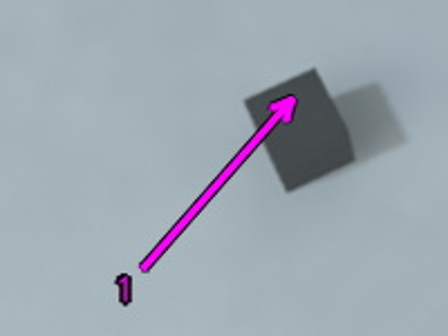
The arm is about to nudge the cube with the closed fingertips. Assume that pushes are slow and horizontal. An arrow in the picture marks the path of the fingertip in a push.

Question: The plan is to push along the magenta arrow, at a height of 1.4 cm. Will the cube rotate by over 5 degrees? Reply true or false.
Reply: true
